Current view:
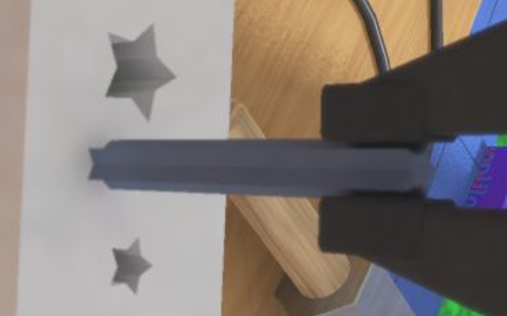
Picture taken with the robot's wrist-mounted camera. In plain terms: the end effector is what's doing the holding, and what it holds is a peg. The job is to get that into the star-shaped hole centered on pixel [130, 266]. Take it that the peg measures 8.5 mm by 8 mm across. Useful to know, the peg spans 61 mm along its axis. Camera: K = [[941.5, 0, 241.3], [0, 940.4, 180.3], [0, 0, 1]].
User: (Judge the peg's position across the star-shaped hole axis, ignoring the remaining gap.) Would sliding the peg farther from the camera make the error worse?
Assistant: No
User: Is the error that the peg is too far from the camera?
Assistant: No
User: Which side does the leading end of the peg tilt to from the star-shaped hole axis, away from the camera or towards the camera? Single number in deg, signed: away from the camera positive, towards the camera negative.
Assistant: 0
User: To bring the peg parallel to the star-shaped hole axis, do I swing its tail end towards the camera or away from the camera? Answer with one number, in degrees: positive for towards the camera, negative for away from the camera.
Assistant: 0
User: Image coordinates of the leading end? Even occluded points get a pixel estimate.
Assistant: (102, 164)
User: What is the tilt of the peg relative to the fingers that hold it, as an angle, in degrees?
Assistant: 0
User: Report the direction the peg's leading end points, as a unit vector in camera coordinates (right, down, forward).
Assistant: [-0.76, -0.02, 0.64]
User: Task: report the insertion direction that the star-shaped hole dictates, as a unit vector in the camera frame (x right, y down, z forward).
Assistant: [-0.76, -0.02, 0.65]
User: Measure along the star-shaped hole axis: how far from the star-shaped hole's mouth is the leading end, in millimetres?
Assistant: 0 mm
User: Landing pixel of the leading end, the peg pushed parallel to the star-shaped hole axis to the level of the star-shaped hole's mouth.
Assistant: (101, 164)
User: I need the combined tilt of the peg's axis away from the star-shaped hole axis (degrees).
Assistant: 0
